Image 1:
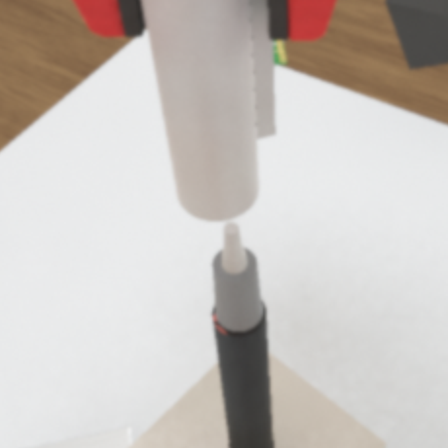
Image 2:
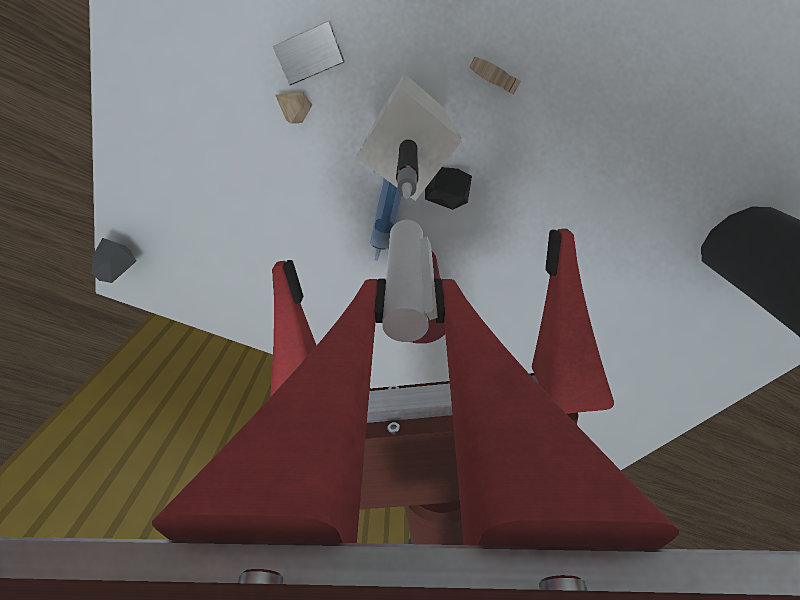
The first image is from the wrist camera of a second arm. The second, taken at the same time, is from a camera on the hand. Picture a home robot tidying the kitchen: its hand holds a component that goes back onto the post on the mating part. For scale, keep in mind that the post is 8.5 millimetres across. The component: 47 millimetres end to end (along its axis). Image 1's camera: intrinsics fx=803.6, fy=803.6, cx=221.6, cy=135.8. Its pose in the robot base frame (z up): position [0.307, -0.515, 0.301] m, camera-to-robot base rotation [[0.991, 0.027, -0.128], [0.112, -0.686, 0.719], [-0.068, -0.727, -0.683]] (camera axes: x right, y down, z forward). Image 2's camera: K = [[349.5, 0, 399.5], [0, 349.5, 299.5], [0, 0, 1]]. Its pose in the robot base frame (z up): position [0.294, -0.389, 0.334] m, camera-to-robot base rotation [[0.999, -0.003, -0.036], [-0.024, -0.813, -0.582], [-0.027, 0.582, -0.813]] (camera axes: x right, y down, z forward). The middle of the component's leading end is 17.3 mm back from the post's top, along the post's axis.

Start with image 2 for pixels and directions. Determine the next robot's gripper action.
Swing the component's back end 3.6° closer to the camera, pivoting on its leading end. Shift the component 7.8 mm closer to the camera. Then slide it straight on.
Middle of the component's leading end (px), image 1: [218, 189]
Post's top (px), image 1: [231, 228]
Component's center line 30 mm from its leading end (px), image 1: [197, 14]
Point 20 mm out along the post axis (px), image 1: [222, 135]
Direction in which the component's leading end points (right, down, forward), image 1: [0.07, 0.68, 0.73]
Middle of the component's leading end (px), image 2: [406, 234]
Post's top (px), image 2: [406, 195]
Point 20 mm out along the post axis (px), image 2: [406, 215]
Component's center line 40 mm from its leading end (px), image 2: [405, 308]
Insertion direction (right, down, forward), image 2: [0.03, -0.58, 0.81]
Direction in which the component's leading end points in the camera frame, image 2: [0.02, -0.63, 0.78]
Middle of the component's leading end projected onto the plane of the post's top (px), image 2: [407, 215]
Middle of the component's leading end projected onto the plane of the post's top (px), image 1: [226, 267]
